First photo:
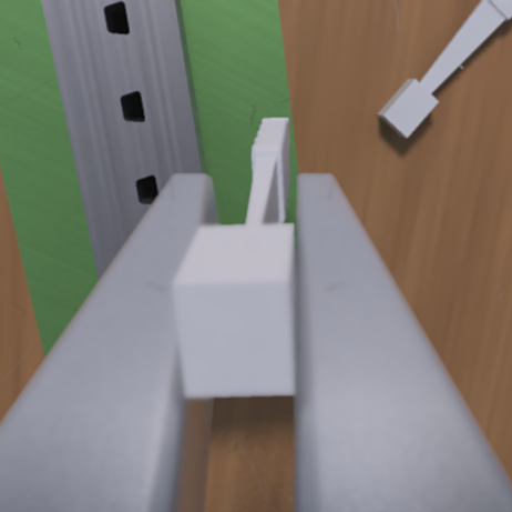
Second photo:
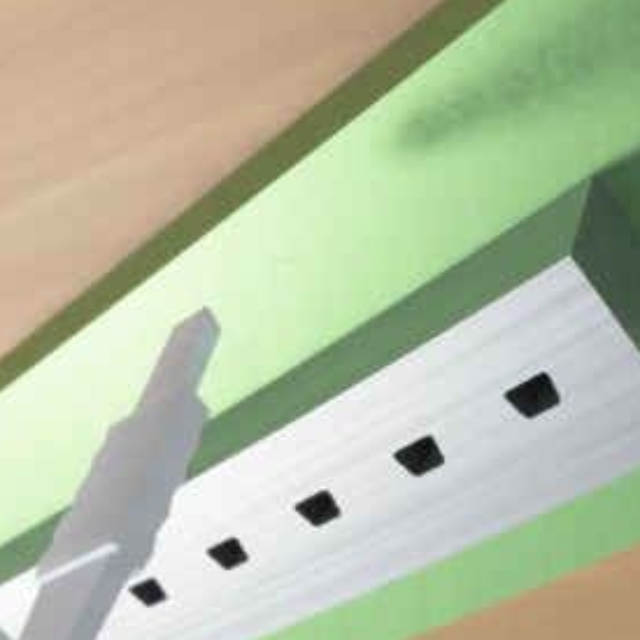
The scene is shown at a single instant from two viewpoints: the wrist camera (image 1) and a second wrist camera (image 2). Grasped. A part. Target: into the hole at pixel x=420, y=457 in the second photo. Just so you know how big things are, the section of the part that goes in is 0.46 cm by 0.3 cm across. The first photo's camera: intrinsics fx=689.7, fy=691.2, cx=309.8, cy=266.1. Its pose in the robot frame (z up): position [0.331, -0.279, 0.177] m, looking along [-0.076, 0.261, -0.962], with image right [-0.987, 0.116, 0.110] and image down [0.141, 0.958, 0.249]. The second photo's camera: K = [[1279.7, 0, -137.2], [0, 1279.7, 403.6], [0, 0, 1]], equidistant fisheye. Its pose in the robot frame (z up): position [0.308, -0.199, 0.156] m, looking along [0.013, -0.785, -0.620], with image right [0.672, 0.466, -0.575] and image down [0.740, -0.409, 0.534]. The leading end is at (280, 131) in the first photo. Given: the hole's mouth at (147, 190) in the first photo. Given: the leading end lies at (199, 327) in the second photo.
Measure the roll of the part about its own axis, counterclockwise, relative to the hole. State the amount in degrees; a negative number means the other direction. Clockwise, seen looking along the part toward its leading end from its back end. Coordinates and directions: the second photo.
-5
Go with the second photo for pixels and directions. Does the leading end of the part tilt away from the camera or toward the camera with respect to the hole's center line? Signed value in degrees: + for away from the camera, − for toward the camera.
3
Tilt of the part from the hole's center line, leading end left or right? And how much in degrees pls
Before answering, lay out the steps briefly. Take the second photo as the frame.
Leading end at (199, 327)
30 mm back along its center line: (103, 541)
If it were straight, that would be at (41, 523)
The difference has a component of 62.2 px right
At about 13.27 px/mm, that's 62.2 / 13.27 = 4.7 mm
Its back end leans asin(4.7 / 30) = 9° that way, so its leading end points left
So: Left, 9°
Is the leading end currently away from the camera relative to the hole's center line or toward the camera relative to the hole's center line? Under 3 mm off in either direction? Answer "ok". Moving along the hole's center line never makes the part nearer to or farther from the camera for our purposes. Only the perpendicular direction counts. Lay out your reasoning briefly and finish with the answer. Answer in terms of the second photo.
Leading end at (199, 327), hole at (420, 457)
Gap along the axis ≈ 4.0 mm
Pushed straight in, it lands at (216, 306)
Its miss has a component of 18.7 px toward the camera
Scale that way ≈ 8.46 px/mm
Offset = 18.7 / 8.46 = 2.2 mm
So: ok
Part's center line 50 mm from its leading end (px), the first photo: (258, 232)
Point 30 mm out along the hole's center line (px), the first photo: (119, 225)
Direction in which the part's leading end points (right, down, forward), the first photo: [0.00, -0.37, 0.93]
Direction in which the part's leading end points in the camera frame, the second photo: [0.43, -0.57, 0.70]
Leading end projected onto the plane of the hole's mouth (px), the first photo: (278, 130)
